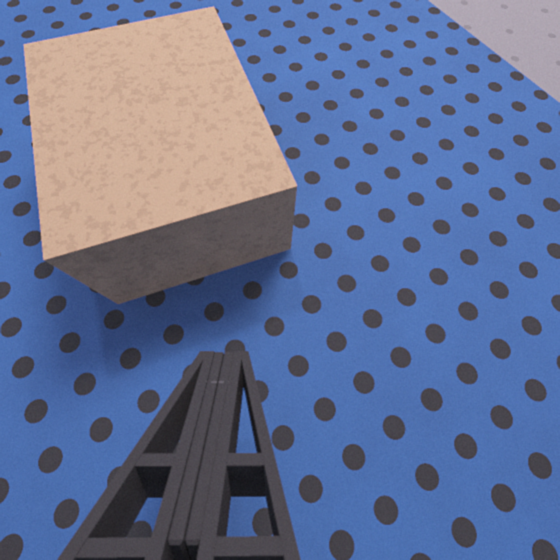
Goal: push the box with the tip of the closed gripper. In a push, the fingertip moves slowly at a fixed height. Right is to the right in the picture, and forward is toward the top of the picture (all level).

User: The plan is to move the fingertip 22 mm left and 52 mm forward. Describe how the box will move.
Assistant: It slides along with almost no turn.
